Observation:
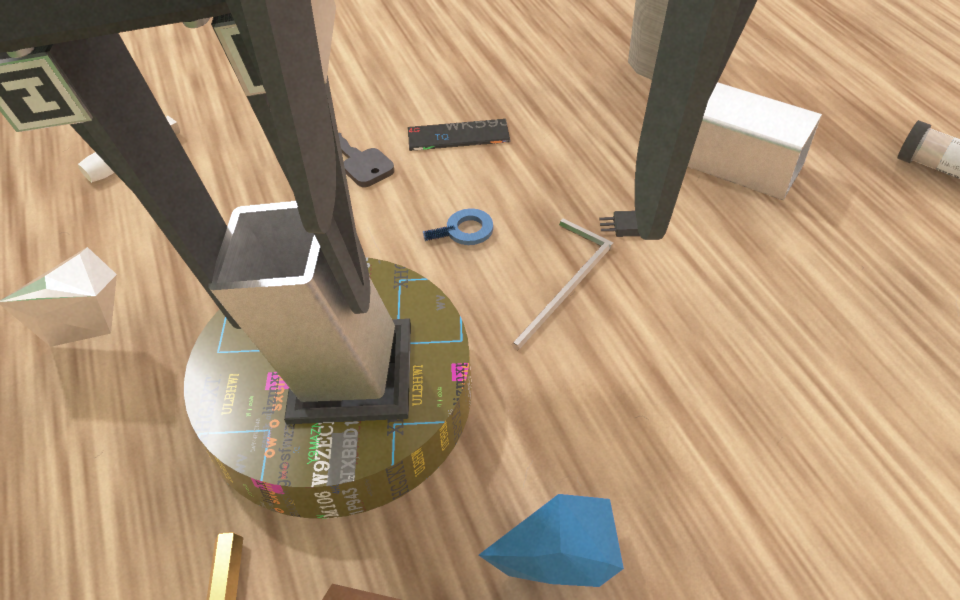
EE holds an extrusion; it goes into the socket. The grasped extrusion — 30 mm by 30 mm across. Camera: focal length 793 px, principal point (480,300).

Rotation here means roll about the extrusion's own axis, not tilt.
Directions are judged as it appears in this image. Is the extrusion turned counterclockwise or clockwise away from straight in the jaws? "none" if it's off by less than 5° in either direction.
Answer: clockwise
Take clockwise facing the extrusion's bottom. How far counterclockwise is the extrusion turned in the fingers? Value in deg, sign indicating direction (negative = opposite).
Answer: 7
